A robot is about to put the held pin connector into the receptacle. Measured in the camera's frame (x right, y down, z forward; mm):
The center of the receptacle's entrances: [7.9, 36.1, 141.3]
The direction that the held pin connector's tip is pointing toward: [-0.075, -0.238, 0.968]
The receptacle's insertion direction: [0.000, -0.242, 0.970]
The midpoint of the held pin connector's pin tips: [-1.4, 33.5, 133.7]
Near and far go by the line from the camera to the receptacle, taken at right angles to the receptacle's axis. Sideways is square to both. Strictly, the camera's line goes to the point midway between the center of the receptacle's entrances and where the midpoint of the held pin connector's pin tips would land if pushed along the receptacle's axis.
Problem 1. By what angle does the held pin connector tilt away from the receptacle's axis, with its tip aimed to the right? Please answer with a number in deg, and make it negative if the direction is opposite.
-4
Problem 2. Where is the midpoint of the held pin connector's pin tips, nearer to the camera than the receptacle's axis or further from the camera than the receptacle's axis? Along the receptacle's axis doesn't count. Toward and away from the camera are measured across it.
Nearer
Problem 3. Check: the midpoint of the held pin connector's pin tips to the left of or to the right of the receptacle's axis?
Left
